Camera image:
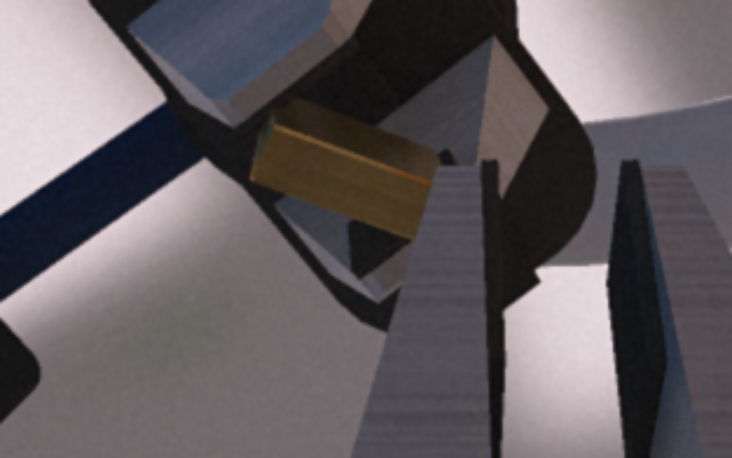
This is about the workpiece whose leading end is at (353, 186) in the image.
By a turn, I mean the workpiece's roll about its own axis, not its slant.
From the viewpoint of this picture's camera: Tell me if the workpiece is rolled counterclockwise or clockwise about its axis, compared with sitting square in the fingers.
counterclockwise

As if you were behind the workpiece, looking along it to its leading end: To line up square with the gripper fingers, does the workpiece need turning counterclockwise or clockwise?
counterclockwise

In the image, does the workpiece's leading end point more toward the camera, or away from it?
toward

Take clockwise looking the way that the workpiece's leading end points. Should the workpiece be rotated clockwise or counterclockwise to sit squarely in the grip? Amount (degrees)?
counterclockwise, 31°
